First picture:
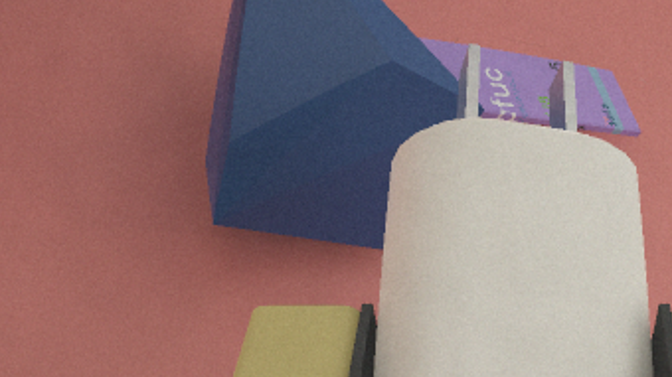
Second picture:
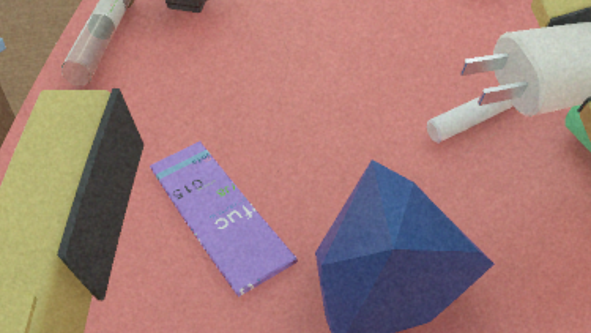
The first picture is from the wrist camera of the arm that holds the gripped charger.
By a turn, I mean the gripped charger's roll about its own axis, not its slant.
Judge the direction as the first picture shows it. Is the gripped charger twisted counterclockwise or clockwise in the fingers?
Clockwise

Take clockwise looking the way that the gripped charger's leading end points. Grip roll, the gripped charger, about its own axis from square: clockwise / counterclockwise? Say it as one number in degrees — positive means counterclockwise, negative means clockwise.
-15
